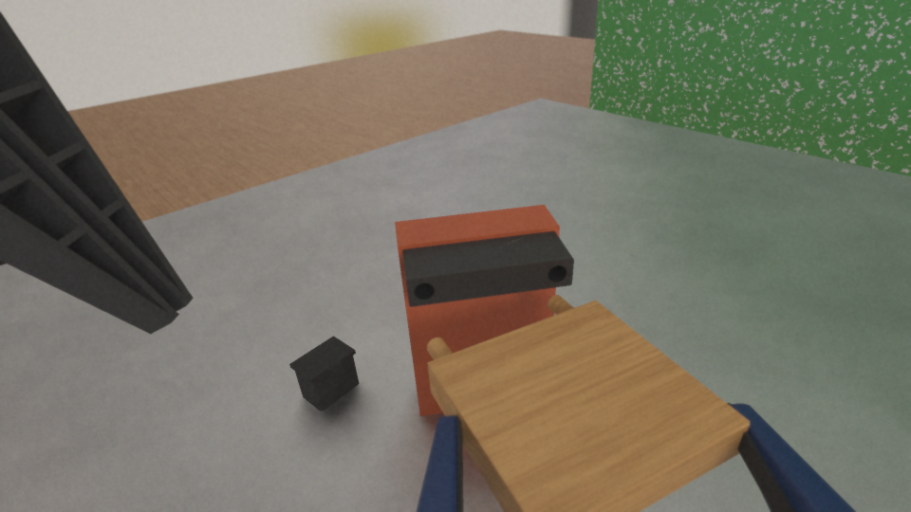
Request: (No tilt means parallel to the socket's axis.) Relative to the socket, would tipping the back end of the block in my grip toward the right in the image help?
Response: No
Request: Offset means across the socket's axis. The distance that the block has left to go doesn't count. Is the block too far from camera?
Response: Yes
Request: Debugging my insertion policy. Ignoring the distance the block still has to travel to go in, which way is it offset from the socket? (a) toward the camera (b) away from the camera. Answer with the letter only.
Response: b
